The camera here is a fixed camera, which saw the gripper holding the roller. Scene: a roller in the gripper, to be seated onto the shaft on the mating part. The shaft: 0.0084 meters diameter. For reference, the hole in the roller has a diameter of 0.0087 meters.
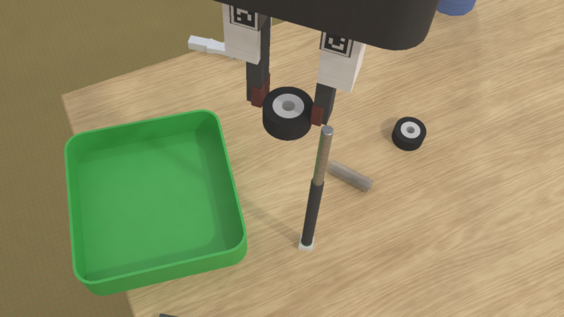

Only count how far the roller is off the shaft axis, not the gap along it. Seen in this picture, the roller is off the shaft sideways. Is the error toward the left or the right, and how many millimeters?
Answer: Toward the left, 27.2 mm

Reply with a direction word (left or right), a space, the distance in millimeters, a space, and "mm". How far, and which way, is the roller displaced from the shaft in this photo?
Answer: left 27.2 mm

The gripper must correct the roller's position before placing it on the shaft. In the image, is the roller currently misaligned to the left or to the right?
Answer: To the left
